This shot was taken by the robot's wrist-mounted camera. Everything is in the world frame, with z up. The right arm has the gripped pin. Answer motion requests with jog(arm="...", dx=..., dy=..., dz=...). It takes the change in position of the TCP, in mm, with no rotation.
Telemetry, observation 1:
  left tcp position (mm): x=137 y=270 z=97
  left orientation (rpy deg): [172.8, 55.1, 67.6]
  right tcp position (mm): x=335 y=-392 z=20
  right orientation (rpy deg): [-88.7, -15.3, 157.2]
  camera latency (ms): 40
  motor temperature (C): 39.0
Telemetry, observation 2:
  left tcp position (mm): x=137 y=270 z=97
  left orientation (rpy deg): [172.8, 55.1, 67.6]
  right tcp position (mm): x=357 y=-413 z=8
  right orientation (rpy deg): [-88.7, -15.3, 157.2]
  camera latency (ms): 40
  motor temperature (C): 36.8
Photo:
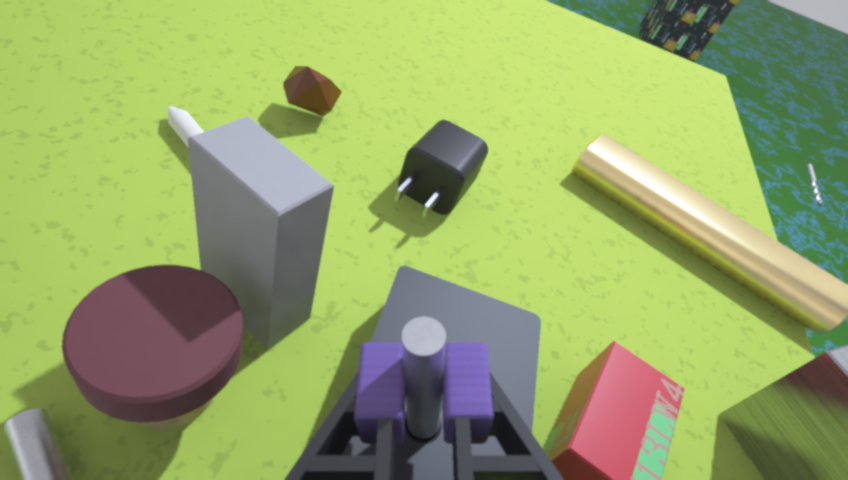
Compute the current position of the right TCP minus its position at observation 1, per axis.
x=22 y=-21 z=-12

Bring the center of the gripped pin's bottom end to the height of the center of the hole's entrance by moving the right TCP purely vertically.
jog(arm="right", dx=0, dy=0, dz=-1)

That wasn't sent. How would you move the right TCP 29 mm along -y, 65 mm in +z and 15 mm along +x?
jog(arm="right", dx=15, dy=-29, dz=65)
